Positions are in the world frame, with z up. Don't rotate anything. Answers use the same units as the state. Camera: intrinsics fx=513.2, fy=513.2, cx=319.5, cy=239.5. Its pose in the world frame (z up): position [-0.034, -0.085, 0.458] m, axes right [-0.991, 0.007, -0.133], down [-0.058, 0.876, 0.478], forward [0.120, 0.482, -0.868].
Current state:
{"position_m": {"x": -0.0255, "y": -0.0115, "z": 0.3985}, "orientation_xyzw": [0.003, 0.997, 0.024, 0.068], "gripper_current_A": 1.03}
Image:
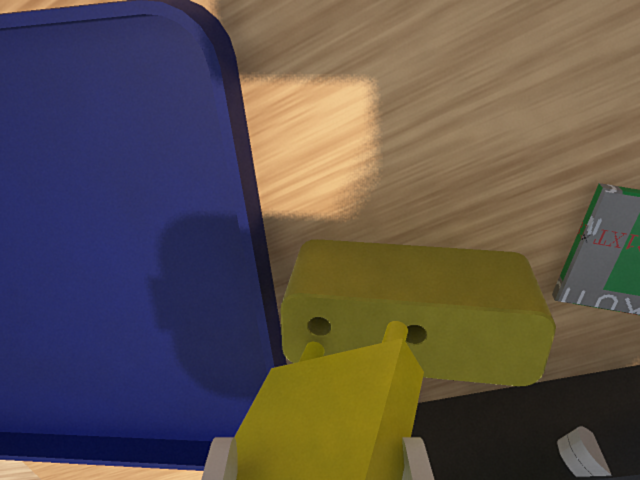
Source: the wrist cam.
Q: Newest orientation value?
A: [0.003, 0.997, 0.024, 0.068]
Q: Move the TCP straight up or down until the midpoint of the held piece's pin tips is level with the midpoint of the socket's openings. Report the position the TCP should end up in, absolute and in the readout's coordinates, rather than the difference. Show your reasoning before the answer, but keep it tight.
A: Now at {"x": -0.0255, "y": -0.0115, "z": 0.3985}
Move by {"x": 0.0000, "y": 0.0000, "z": -0.0025}
x: -0.0255 + 0.0000 = -0.0255
y: -0.0115 + 0.0000 = -0.0115
z: 0.3985 - 0.0025 = 0.3960
Final answer: {"x": -0.0255, "y": -0.0115, "z": 0.3960}
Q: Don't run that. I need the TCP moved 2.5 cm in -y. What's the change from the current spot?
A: {"x": 0.0000, "y": -0.0250, "z": 0.0000}
